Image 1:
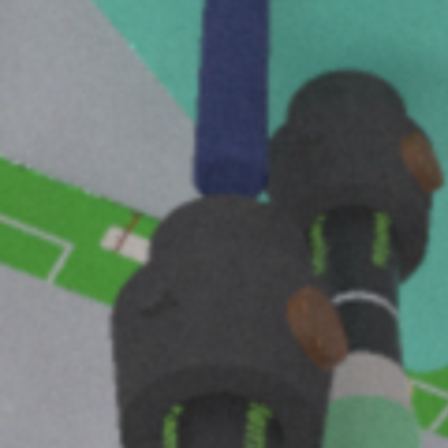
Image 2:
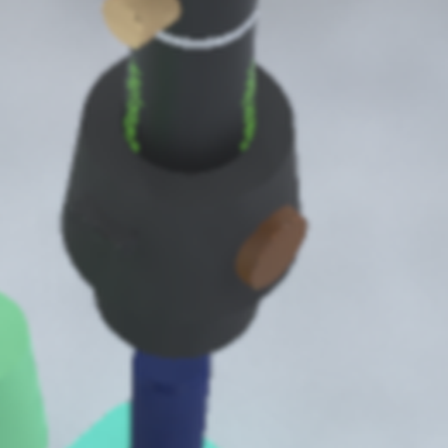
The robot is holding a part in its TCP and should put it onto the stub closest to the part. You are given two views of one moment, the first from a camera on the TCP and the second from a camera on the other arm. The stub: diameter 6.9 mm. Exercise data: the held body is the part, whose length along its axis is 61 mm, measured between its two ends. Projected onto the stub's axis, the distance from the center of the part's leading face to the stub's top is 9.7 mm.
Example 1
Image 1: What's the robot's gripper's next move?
It's lined up and straight, so guide it straight on.
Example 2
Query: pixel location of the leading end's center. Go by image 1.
[227, 254]
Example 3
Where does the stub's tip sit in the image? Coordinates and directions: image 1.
[230, 182]
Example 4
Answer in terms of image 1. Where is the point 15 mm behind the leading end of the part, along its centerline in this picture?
[223, 381]
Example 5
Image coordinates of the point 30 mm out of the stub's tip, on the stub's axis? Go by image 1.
[221, 432]
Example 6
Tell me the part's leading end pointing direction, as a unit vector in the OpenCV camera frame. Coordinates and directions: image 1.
[0.02, -0.55, 0.84]
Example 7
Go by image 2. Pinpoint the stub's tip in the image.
[172, 357]
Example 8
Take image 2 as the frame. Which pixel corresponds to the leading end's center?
[176, 290]
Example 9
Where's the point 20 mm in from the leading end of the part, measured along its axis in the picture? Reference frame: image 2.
[187, 129]
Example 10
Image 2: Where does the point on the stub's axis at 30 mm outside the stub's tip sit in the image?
[187, 126]
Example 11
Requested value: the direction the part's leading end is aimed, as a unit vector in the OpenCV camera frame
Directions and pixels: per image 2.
[0.00, 0.60, 0.80]
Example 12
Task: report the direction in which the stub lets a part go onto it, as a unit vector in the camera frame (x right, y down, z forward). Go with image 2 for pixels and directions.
[0.00, 0.60, 0.80]
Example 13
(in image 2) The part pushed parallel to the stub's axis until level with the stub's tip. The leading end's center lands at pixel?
[172, 357]
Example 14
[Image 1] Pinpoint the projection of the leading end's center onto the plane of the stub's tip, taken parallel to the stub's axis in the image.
[230, 182]
